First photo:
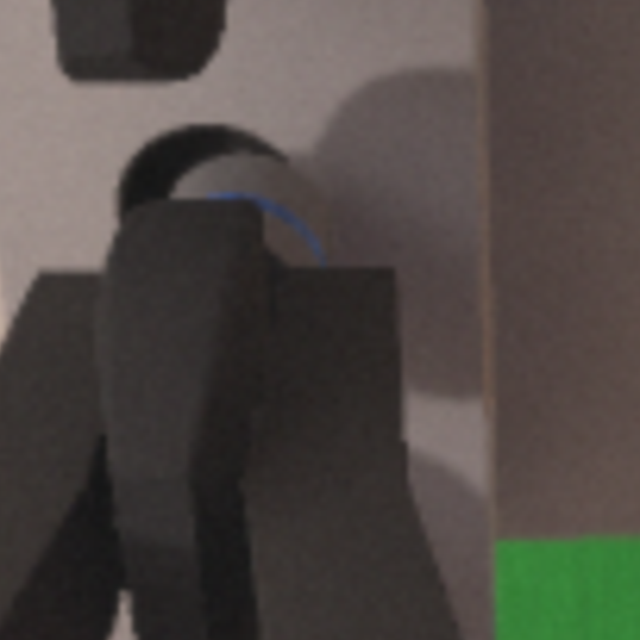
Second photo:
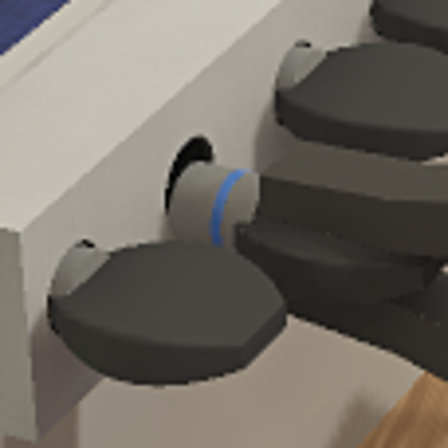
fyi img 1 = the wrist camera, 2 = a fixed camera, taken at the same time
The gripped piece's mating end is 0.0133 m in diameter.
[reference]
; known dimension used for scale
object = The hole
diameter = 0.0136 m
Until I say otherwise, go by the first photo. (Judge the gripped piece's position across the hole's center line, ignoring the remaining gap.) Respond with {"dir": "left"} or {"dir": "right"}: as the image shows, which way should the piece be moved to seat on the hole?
{"dir": "left"}
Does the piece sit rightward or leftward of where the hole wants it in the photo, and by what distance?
Rightward, 3.1 mm
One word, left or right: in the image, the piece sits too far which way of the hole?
right
